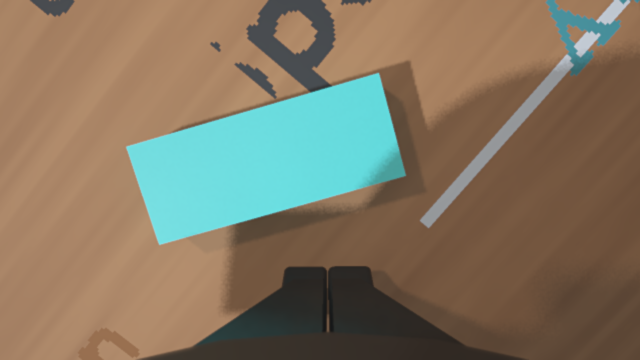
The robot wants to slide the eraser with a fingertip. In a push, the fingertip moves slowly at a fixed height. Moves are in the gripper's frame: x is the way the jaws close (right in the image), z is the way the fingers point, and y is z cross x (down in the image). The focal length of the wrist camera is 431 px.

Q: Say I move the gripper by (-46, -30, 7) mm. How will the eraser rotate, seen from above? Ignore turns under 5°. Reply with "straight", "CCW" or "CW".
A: CW
